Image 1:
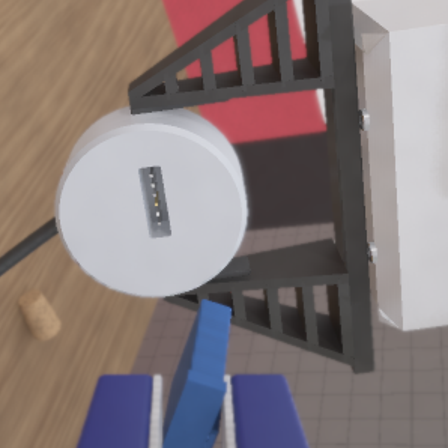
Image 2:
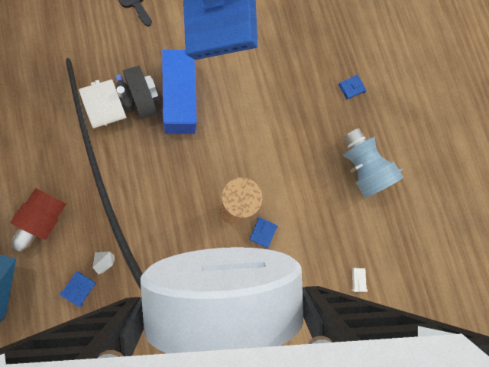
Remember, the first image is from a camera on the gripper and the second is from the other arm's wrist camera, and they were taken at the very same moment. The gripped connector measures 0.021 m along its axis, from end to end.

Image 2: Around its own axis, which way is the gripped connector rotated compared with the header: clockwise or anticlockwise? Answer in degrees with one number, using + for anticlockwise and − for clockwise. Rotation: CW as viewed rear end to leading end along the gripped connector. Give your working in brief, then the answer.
Across its leading end, its midline runs from [189, 57] to [254, 44]
Matched to the header, that would run from [185, 52] to [257, 50]
So it's rolled about 25° clockwise
=> -25
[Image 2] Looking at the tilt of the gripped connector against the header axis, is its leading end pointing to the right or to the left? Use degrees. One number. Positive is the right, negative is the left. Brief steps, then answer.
Leading end at [221, 51]
10 mm back along its center line: [219, 11]
If it were straight, that would be at [219, 10]
The difference has a component of 0.3 px to the right
At about 4.03 px/mm, that's 0.3 / 4.03 = 0.1 mm
Its rear end leans asin(0.1 / 10) = 1° that way, so its leading end points to the left
=> -1
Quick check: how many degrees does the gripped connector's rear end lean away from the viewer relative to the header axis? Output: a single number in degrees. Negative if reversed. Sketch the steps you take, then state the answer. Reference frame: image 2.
If it were straight, the gripped connector would be seen about 104° from end-on
It's seen about 110° from end-on
Its rear end leans 110 - 104 = 6° away from the viewer, so its leading end points toward the viewer
=> 6
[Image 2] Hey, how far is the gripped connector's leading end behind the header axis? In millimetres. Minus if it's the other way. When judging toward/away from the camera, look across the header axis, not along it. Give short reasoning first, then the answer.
Image 2: leading end at [221, 51], header at [233, 266]
Image 1: leading end at [200, 346], header at [155, 202]
Let g be the gap along the axis, d the offset away from image 2's camera, and s the offset to the right in image 2
s ≈ -0.2 mm
In image 2 it looks 52.5 mm out along the axis: 0.96 g + 0.28 d = 52.5
In image 1 it looks 9.7 mm across the axis (right is positive): -0.97 d - 0.24 s = 9.7
Solving: g = 57.6 mm, d = -10.0 mm
=> -10.0
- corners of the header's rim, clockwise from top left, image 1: [137, 168], [160, 165], [172, 236], [149, 238]
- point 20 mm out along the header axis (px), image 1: [151, 243]
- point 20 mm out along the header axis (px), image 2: [229, 196]
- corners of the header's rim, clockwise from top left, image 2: [201, 265], [264, 261], [266, 267], [200, 271]
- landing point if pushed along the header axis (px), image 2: [233, 277]
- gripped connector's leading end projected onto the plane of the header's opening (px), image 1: [197, 198]
